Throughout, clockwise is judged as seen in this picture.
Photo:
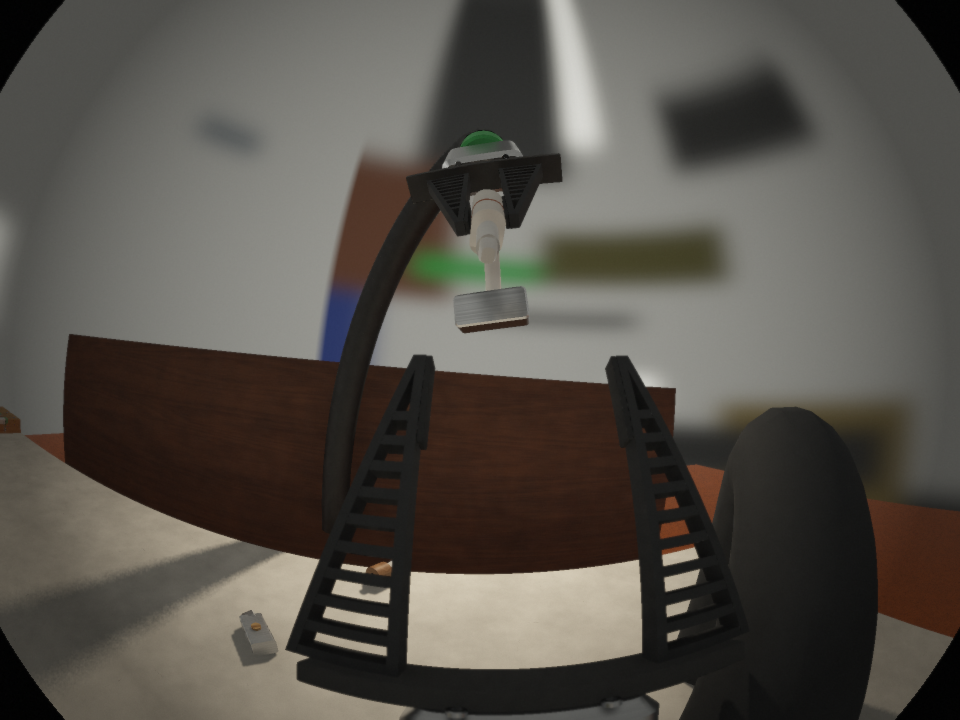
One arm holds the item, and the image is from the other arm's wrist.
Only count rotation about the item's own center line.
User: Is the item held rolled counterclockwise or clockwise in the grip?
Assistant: Clockwise
